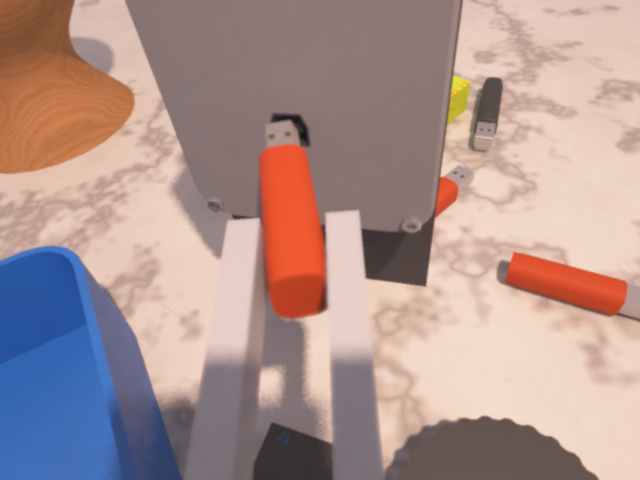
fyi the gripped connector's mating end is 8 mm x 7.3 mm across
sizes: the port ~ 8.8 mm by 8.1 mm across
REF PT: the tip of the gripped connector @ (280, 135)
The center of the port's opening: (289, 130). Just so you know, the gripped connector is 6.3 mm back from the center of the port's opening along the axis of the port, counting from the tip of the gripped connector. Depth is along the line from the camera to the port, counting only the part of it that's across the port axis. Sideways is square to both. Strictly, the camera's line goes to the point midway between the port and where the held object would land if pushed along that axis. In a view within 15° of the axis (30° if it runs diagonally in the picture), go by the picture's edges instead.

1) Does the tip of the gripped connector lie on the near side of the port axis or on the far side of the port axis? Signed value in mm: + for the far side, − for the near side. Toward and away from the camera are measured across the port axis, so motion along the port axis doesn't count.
-3
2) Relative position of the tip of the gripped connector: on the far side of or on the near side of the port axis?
Near side
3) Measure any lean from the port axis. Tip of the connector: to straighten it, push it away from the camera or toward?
Toward
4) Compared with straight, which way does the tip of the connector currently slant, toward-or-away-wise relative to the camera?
Away from the camera
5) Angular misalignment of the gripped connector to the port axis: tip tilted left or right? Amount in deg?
17° left
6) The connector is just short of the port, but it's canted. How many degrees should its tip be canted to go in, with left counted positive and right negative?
-17°
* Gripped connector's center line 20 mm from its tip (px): (287, 190)
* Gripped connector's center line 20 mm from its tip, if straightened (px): (252, 194)
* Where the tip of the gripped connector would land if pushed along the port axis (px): (287, 119)
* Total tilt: 21°
